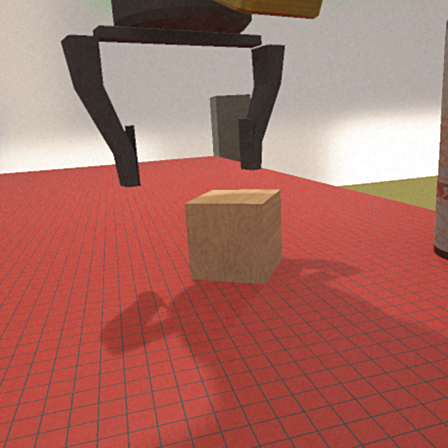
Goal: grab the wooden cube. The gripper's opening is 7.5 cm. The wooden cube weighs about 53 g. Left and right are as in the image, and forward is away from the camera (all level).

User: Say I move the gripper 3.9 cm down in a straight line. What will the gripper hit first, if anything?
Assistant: Nothing
